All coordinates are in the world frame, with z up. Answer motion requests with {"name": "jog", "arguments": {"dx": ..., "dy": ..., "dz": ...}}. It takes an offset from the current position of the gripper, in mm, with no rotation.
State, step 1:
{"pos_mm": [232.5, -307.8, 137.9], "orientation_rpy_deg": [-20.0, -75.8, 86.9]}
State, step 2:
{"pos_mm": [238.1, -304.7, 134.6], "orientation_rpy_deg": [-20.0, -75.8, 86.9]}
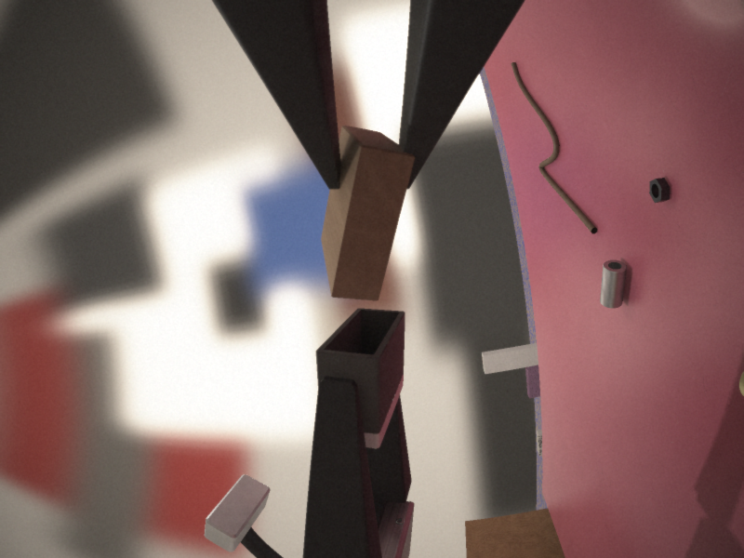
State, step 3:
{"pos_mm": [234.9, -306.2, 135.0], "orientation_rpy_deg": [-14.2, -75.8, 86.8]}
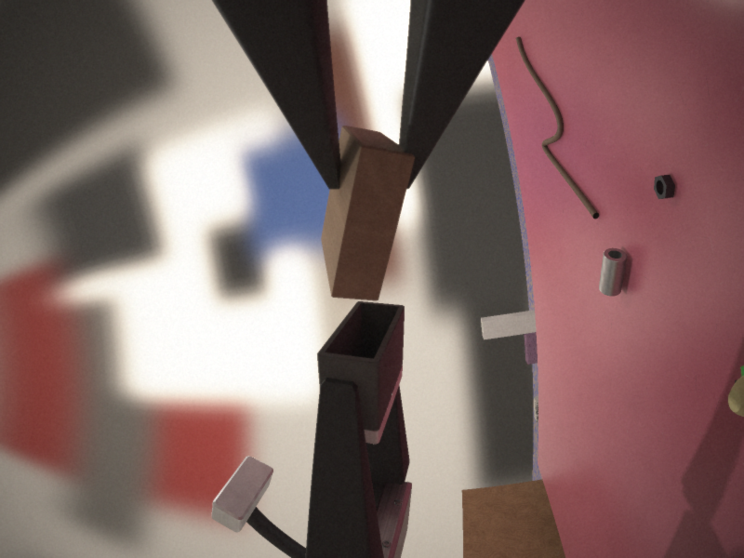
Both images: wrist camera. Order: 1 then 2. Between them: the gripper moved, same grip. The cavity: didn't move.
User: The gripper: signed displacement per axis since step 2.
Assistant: [-3.2, -1.5, 0.4]

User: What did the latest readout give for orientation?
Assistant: [-14.2, -75.8, 86.8]

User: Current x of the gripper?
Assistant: 234.9 mm
